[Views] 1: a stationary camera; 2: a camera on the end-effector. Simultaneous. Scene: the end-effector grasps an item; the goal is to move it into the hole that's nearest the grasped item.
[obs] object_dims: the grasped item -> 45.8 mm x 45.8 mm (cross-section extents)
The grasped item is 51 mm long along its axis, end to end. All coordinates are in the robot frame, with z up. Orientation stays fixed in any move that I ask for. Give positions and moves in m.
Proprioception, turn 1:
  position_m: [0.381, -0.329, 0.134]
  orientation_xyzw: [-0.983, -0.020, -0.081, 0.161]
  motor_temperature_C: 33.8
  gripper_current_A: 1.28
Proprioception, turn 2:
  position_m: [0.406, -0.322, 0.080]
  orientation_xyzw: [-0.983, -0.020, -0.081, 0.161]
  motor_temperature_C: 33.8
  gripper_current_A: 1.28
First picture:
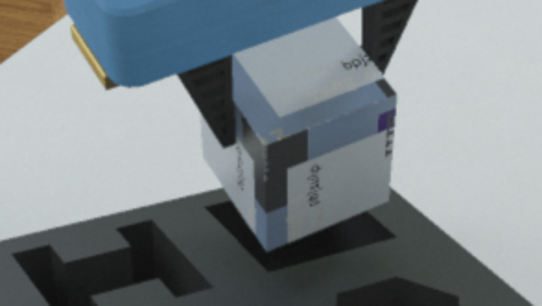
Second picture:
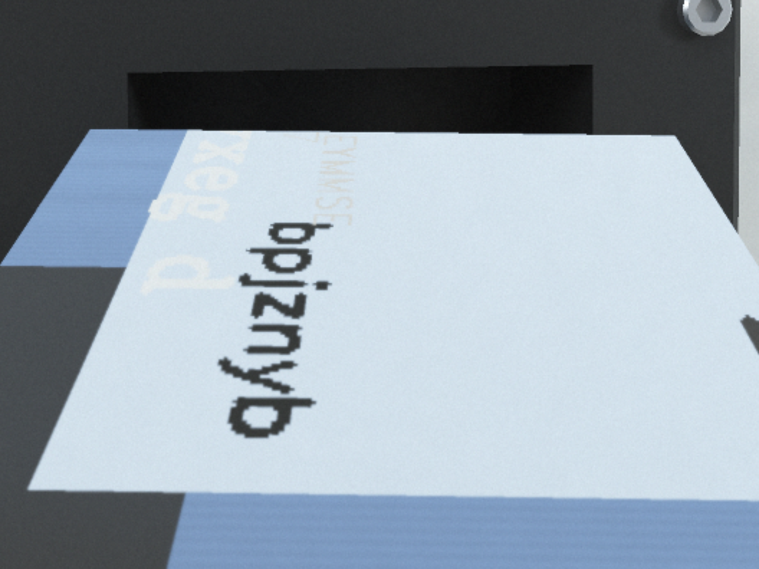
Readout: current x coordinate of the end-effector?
0.406 m
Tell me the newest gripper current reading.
1.28 A
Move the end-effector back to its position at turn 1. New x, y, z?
[0.381, -0.329, 0.134]
